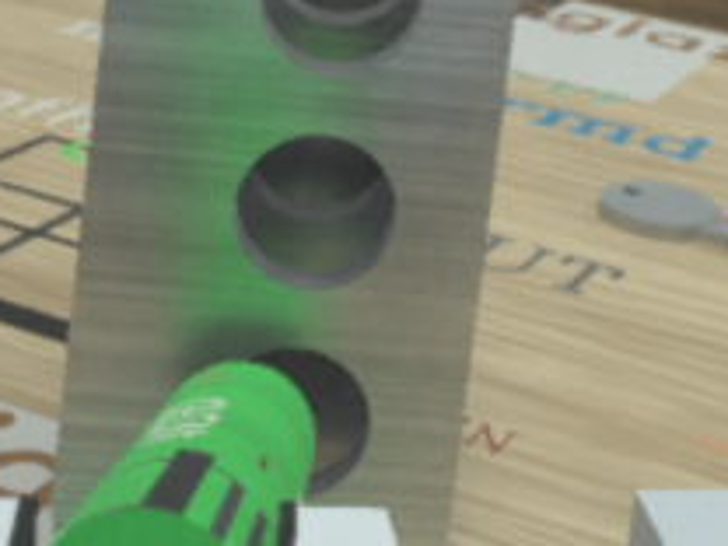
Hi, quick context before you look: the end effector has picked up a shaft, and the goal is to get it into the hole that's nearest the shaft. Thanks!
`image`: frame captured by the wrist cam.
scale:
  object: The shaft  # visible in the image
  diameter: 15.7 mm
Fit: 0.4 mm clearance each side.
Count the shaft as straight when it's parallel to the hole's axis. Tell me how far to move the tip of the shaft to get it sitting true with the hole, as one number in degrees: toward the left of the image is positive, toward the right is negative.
3.0°

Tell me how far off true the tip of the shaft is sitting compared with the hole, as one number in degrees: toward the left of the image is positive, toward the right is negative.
-3.0°

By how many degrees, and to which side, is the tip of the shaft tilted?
3.0° to the right

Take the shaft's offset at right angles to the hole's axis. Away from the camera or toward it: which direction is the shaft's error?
Toward the camera.

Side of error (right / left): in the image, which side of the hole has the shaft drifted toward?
Left

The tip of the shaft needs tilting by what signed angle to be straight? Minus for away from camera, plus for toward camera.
+18.1°

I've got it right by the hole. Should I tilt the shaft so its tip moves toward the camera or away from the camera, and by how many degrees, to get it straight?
Tip toward the camera, 18.1°
